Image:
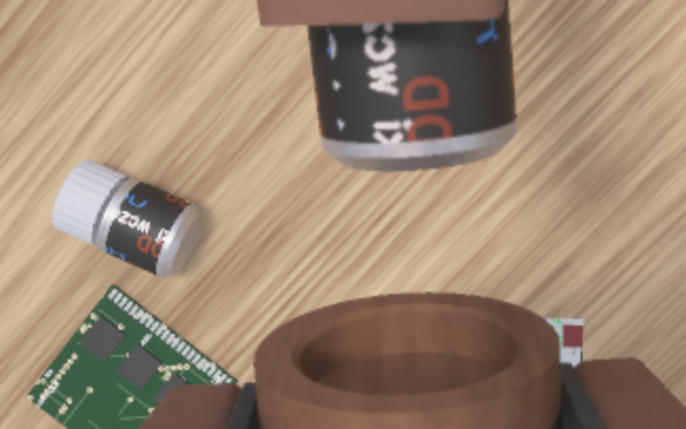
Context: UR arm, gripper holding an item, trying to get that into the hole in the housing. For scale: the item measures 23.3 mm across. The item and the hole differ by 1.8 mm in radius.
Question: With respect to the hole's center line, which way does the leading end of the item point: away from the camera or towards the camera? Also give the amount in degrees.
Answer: towards, 2.2 degrees
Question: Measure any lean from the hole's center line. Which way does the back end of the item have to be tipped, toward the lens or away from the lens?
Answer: Toward the lens
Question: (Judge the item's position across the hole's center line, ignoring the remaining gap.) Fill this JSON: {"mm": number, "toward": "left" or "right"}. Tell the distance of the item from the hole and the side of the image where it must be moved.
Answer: {"mm": 3, "toward": "left"}
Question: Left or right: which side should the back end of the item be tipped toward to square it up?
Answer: Right
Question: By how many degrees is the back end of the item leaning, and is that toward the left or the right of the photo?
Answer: 2.7°, toward the left.
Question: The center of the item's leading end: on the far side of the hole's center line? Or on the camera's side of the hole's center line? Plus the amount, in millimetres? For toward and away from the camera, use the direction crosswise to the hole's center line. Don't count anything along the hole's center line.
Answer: far side, 4 mm
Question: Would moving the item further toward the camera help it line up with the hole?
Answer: Yes
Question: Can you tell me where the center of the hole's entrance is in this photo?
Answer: [408, 344]
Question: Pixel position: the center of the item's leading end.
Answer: [421, 154]
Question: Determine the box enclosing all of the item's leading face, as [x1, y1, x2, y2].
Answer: [341, 138, 501, 171]
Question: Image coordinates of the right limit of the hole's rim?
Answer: [517, 338]
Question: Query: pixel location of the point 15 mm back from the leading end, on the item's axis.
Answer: [409, 27]
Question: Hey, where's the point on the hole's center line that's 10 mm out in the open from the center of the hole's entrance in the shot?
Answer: [404, 267]
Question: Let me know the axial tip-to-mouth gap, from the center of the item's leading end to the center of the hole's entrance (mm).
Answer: 23 mm
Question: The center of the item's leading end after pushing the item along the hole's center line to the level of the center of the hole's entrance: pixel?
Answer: [429, 332]
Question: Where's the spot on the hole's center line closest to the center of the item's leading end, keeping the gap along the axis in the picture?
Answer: [399, 161]
